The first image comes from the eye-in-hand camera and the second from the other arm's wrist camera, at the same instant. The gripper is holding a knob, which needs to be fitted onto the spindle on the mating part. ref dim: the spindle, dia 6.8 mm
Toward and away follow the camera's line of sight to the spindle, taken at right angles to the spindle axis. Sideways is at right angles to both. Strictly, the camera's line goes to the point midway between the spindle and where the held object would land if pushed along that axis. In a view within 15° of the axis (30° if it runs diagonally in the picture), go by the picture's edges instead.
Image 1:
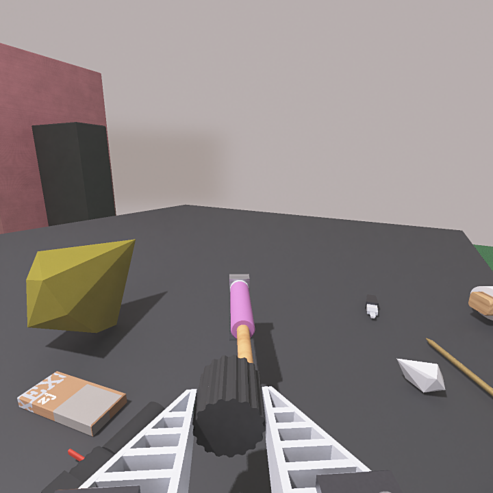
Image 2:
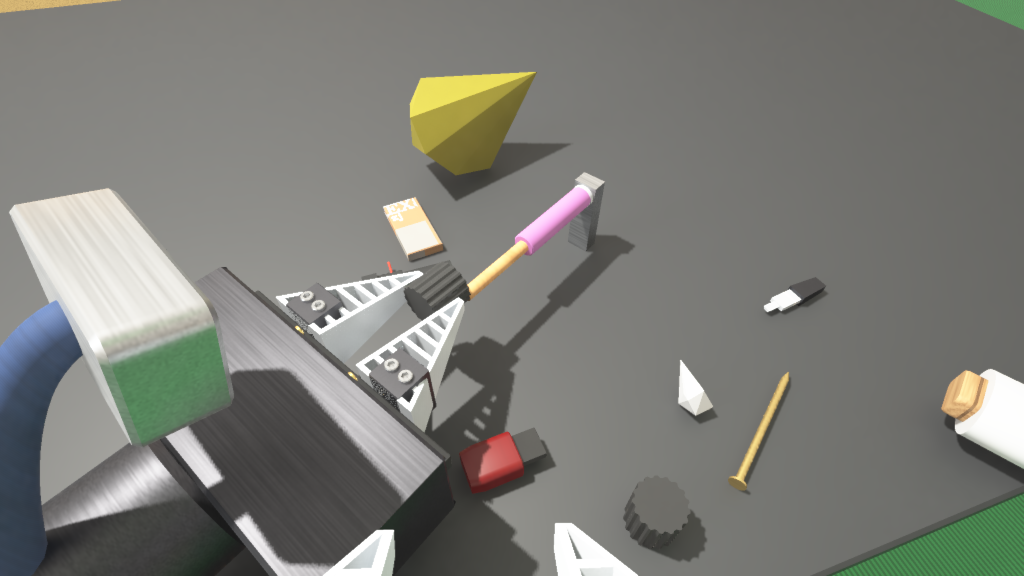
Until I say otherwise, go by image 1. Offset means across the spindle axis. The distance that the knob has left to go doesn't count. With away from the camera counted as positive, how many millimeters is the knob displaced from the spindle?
-6 mm
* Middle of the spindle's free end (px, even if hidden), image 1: (248, 391)
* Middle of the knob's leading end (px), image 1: (230, 380)
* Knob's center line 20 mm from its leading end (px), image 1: (229, 424)
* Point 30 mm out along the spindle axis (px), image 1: (254, 465)
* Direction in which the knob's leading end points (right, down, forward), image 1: [-0.04, -0.27, 0.96]
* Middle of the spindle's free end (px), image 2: (465, 295)
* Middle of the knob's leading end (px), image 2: (453, 281)
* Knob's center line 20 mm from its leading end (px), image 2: (423, 305)
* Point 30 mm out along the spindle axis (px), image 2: (421, 333)
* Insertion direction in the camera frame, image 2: [0.64, -0.58, 0.51]
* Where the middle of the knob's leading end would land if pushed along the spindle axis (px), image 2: (454, 281)
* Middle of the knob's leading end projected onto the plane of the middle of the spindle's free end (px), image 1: (230, 380)
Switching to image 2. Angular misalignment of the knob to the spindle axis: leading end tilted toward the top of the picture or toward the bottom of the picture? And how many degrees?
Down, 1°
